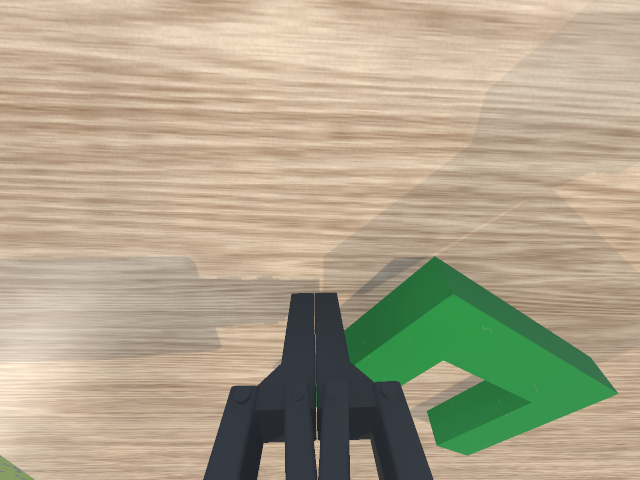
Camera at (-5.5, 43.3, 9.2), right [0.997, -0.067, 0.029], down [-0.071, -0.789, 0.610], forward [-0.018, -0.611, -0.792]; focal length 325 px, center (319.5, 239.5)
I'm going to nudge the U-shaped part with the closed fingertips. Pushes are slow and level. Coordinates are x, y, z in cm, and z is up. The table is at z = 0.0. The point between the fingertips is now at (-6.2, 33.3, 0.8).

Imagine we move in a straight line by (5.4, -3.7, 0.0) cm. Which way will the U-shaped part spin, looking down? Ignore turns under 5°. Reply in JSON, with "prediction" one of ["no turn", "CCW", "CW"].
{"prediction": "no turn"}
